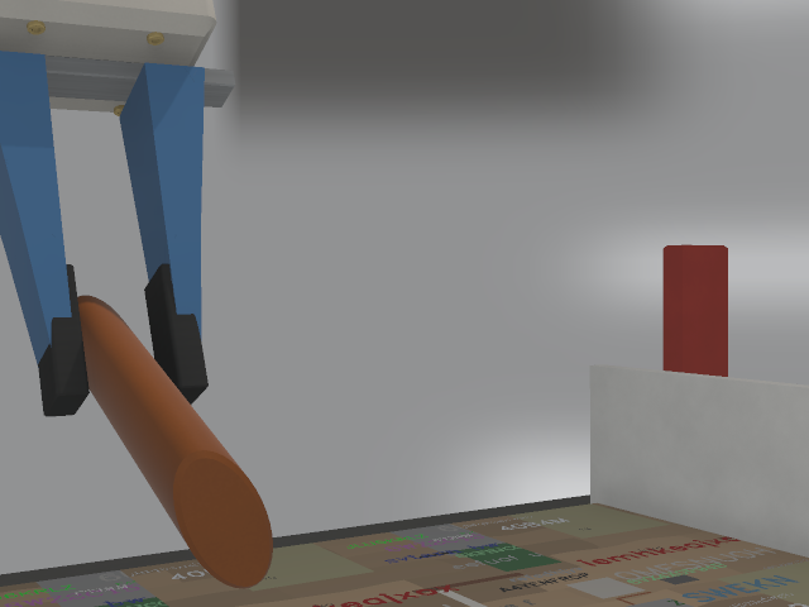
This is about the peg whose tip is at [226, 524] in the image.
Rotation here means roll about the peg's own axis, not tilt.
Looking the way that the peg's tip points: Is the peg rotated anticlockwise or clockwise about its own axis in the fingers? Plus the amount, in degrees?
29° clockwise

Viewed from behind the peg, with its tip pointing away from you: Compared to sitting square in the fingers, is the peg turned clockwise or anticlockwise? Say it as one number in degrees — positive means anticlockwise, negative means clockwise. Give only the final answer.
-29
